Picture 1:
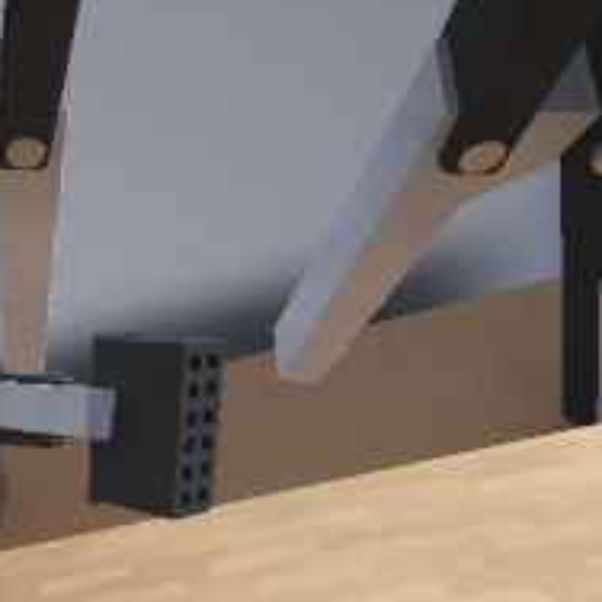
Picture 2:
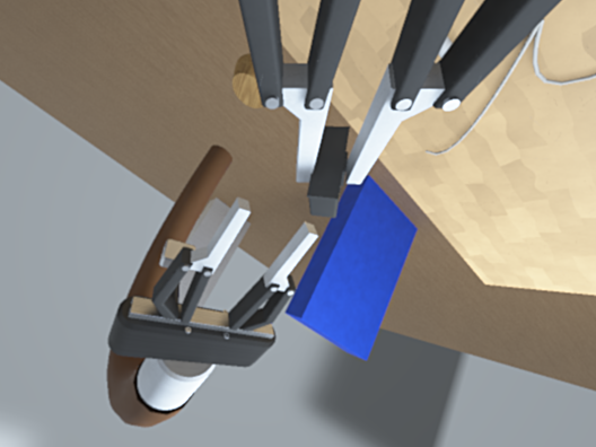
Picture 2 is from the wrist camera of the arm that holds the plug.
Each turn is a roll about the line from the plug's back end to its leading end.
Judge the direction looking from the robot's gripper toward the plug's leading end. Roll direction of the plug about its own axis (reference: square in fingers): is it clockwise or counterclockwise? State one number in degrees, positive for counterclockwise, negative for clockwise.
-9
